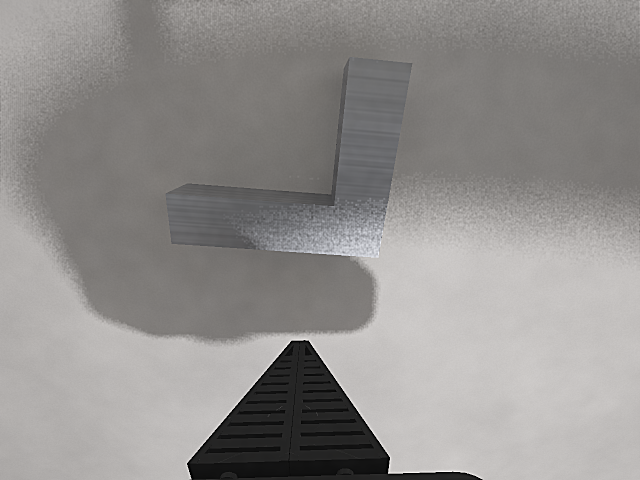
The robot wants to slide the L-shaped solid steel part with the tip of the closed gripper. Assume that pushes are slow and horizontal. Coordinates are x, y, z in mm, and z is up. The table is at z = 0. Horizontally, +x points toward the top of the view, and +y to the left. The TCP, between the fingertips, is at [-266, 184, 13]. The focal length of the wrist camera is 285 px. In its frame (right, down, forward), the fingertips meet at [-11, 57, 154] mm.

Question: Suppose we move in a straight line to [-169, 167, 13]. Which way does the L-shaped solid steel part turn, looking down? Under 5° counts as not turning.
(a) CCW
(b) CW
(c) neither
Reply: a

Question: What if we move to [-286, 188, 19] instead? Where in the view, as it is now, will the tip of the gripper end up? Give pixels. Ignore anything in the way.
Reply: [293, 383]

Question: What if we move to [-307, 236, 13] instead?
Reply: [214, 402]
